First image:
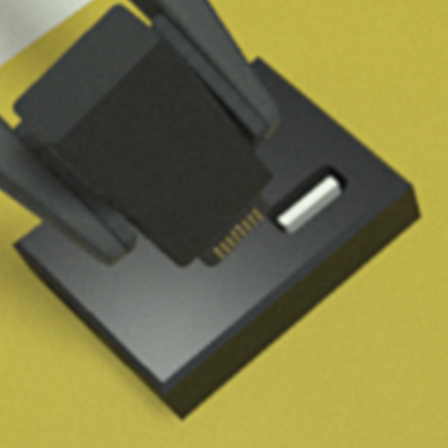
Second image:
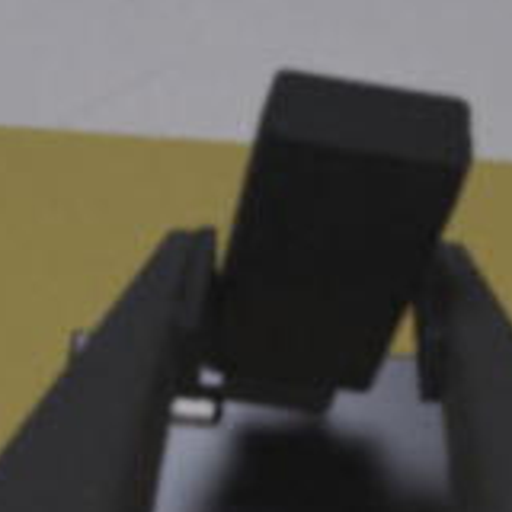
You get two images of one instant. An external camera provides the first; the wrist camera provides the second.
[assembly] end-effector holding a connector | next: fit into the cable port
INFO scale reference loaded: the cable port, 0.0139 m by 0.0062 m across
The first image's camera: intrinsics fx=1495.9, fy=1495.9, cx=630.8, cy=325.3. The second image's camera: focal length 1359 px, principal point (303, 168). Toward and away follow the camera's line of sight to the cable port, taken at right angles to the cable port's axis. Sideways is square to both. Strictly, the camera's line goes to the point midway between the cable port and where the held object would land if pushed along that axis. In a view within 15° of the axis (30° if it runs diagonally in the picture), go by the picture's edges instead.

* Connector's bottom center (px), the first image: (231, 228)
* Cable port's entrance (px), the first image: (307, 198)
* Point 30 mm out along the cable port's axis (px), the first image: (262, 83)
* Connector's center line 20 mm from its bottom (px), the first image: (180, 173)
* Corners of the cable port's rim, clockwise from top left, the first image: (261, 214), (327, 161), (352, 182), (286, 237)
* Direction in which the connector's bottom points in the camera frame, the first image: [0.11, 0.32, 0.94]
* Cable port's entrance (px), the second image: (168, 402)
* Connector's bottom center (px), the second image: (276, 388)
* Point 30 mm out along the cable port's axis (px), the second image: (151, 269)
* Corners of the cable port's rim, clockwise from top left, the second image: (116, 376), (227, 384), (221, 429), (108, 421)
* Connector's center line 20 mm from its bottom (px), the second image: (309, 295)
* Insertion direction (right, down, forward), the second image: [-0.02, 0.61, 0.79]
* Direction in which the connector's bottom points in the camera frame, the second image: [-0.19, 0.62, 0.76]
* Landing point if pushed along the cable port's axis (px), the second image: (275, 413)
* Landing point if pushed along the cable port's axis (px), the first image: (241, 250)
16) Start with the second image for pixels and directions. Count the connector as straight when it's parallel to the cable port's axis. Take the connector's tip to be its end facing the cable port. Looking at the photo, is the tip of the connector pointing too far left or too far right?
It's pointing too far left.
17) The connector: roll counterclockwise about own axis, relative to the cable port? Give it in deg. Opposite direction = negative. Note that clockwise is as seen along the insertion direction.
+2
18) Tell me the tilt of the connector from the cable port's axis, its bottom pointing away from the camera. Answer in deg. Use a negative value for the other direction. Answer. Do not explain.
-1
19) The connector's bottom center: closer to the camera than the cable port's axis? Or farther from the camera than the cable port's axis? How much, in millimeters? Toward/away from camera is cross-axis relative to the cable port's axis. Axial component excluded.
3 mm closer
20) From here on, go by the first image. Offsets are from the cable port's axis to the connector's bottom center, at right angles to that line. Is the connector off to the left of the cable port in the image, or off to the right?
It's off to the left.
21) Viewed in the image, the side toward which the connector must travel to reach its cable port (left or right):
Right
